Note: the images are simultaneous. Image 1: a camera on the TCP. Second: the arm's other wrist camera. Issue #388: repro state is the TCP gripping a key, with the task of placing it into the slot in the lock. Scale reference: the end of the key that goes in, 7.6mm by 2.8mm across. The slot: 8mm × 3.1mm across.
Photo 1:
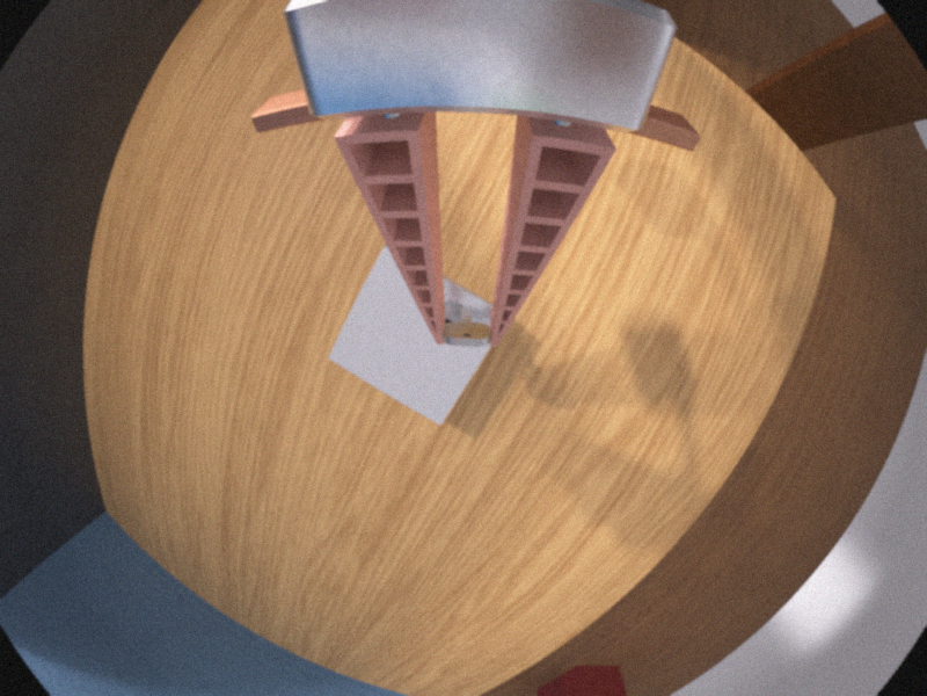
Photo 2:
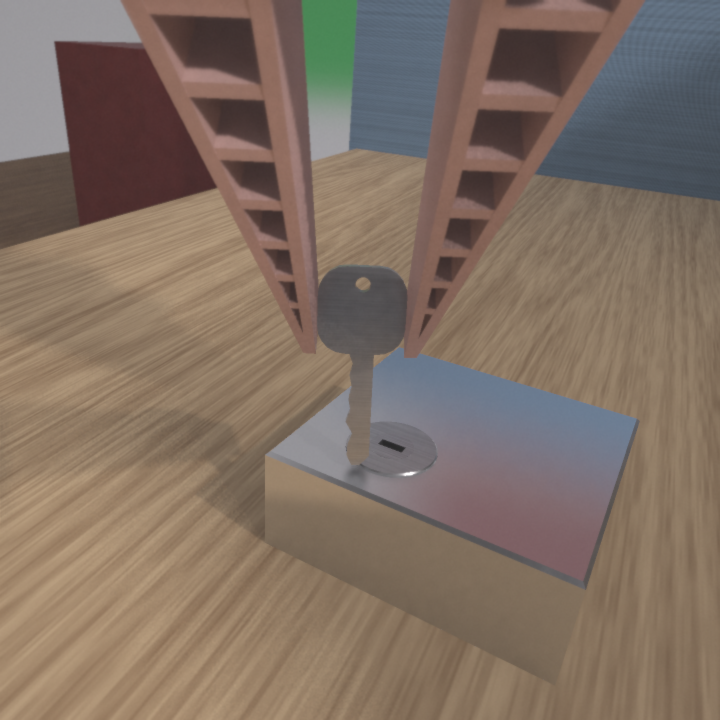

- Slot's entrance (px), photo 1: [450, 323]
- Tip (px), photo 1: [468, 307]
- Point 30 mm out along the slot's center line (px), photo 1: [445, 330]
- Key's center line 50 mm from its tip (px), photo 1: [466, 337]
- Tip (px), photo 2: [355, 462]
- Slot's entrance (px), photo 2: [391, 445]
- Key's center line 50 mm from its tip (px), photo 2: [362, 291]
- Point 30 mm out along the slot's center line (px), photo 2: [401, 358]
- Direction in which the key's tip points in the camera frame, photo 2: [-0.04, 0.96, 0.28]
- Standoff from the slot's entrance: 0.5 mm
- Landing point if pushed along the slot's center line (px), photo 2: [355, 464]
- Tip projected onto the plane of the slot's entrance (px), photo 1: [468, 307]
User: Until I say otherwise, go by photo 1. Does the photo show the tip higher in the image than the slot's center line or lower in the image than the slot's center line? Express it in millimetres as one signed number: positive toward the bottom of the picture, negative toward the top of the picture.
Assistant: -10.0
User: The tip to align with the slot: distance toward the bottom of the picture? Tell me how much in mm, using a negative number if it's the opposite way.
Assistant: 10.0
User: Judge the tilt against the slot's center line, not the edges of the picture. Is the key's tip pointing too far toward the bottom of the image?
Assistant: No
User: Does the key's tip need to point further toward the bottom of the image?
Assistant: Yes
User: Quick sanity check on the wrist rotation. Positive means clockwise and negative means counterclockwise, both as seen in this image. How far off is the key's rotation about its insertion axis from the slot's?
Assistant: -28.1°
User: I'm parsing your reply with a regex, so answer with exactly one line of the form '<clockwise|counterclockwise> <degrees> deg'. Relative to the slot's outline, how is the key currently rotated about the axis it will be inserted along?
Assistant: counterclockwise 28.1 deg
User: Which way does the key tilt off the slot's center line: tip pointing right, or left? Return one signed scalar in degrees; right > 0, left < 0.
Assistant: -1.0
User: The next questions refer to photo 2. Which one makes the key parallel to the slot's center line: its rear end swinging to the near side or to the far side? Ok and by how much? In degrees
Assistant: Near side, 11.3°
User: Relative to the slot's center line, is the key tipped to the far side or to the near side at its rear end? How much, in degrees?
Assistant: Far side, 11.3°
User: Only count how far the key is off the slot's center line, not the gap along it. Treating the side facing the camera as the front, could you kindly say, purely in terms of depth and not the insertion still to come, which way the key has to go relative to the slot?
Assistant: Toward the back
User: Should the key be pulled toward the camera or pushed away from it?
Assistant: pushed
